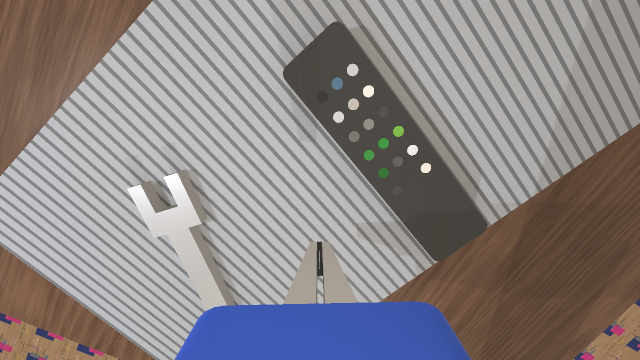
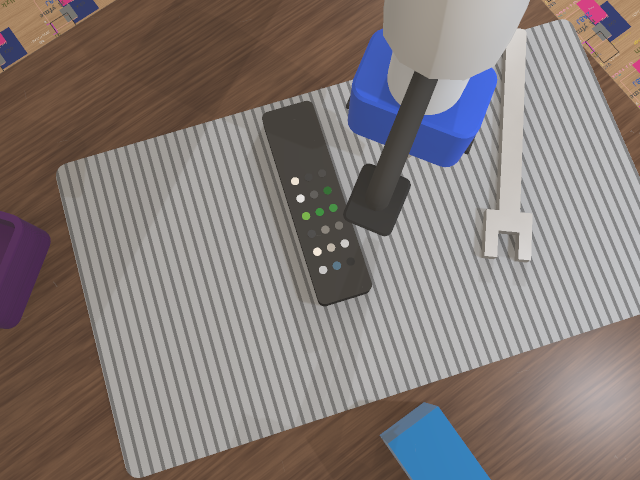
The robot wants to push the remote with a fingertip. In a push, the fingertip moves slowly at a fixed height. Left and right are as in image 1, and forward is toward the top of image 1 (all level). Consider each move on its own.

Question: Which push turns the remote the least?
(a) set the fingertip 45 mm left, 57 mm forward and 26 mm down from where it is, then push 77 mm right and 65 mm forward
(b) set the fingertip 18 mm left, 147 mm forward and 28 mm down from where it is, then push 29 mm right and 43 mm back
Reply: (b)

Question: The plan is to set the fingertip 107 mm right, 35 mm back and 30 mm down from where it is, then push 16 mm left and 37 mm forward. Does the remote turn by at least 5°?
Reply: No

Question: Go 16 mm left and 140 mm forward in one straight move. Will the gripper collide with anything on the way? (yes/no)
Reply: no

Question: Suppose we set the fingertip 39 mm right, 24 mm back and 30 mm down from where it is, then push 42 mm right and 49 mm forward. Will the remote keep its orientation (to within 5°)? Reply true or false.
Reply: false

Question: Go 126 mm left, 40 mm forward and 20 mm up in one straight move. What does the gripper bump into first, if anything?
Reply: Nothing

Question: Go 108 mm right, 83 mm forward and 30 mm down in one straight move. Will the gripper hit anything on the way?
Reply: Yes.

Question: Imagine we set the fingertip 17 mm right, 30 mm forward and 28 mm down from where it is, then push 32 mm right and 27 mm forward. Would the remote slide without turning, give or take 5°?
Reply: Yes.

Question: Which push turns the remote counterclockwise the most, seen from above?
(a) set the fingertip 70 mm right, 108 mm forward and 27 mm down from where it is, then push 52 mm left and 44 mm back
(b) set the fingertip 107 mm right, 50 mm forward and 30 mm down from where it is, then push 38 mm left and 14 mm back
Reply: (a)

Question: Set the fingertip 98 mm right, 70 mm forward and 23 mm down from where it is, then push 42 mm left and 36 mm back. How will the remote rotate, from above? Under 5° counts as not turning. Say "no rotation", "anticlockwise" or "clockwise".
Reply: clockwise

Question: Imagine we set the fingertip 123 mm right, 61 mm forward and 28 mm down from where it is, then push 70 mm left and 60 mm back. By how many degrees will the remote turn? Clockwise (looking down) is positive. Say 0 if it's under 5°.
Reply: 37

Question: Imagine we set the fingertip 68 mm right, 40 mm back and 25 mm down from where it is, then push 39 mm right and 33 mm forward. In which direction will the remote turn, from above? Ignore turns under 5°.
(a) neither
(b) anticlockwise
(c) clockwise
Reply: b

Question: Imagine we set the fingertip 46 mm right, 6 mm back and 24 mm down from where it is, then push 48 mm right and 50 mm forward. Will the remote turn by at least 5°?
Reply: Yes.

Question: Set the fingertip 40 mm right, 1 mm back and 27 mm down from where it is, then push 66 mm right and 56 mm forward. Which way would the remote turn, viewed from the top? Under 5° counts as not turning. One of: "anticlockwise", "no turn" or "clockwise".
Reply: anticlockwise
